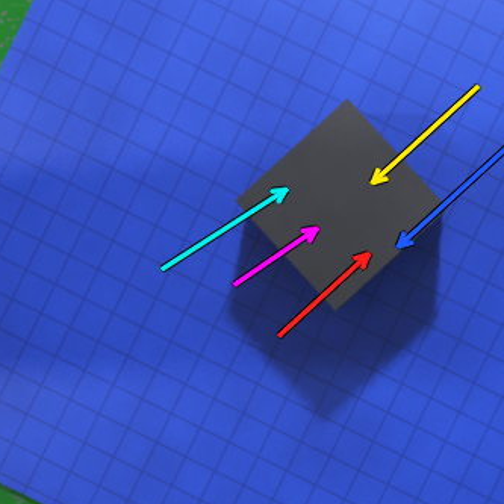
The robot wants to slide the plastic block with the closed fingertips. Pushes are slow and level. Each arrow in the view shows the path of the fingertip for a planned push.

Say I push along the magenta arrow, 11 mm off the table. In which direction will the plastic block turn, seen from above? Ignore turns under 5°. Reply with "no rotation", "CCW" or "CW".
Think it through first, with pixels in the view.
The push goes from [235, 284] to [316, 228].
In the view, it goes mostly right.
The center of mass is at [343, 208].
The push's line passes through the center of mass.
Pushing right, through the center of mass, slides it with almost no turn.
Answer: no rotation
